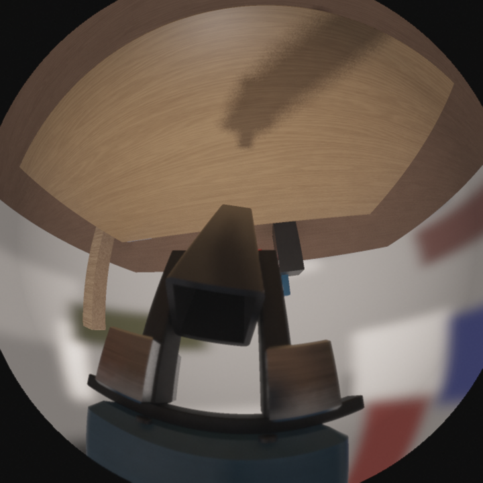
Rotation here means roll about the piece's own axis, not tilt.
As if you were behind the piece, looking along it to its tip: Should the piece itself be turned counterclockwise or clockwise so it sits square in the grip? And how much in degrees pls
counterclockwise, 10 degrees
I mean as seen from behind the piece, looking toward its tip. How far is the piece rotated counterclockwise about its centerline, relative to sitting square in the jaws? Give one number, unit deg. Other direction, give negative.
-10
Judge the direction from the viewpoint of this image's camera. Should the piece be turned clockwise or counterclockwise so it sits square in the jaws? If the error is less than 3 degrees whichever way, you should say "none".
counterclockwise
